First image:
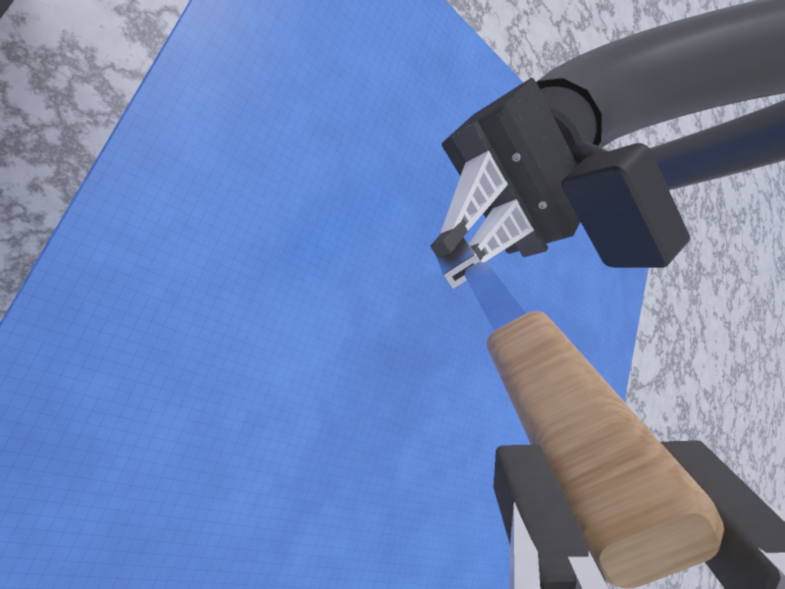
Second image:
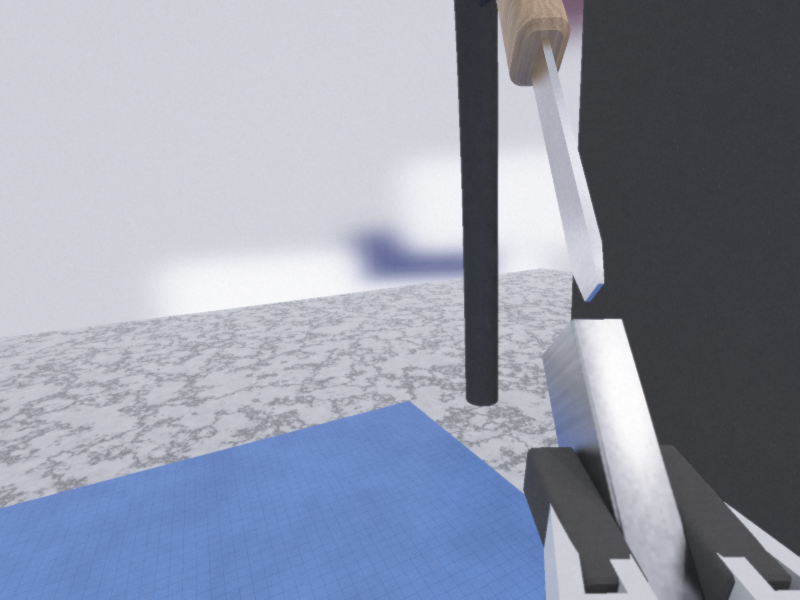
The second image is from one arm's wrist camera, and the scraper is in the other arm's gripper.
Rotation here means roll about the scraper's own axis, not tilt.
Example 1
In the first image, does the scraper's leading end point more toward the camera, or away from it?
Away
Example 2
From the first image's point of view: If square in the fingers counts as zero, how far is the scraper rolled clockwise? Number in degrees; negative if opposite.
-30
